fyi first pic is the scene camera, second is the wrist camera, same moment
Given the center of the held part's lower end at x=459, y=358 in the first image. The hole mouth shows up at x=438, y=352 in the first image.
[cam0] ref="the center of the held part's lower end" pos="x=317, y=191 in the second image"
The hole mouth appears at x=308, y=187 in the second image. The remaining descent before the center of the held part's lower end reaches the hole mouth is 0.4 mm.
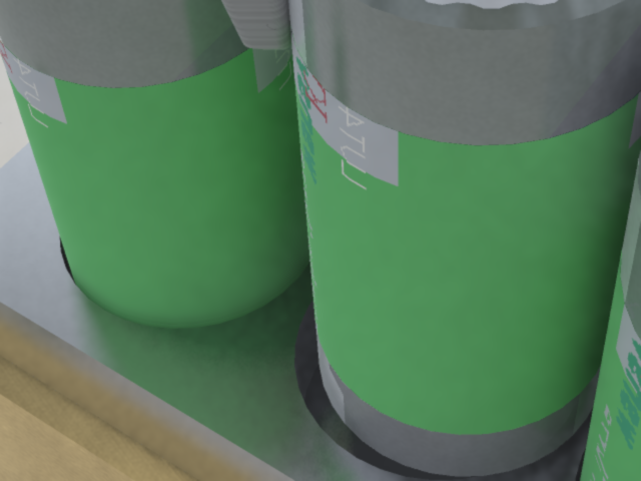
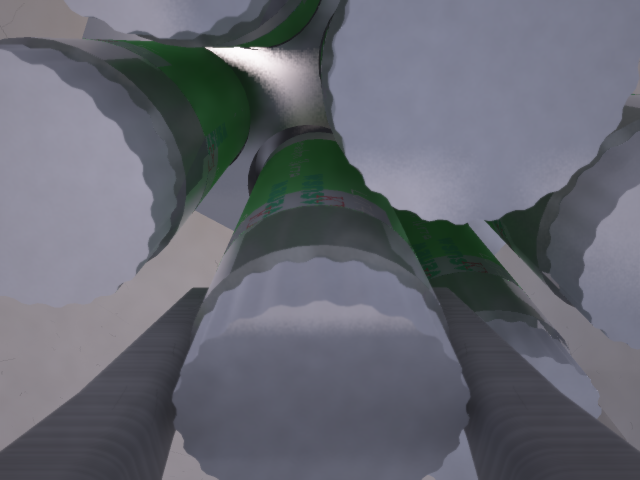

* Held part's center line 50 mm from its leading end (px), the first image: x=470, y=166
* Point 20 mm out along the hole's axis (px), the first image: x=439, y=283
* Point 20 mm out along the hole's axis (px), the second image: x=307, y=204
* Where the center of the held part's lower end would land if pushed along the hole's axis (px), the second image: x=317, y=190
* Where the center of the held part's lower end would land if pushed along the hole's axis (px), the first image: x=459, y=359
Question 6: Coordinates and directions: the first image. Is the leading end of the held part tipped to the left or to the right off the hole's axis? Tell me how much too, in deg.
Left, 1 deg
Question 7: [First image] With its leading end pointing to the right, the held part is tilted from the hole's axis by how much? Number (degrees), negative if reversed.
-1
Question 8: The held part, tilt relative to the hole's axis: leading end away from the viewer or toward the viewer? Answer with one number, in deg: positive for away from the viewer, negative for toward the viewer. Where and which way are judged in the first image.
0
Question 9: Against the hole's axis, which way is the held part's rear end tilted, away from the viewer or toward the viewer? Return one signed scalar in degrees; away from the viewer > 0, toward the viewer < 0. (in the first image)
0
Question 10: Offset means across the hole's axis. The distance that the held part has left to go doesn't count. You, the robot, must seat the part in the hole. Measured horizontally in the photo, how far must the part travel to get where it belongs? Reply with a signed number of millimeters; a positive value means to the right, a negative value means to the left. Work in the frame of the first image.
-4 mm
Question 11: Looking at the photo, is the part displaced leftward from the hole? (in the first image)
No
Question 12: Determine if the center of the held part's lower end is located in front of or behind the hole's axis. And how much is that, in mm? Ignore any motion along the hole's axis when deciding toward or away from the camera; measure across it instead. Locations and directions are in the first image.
In front, 1 mm
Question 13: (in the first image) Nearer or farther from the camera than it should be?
nearer
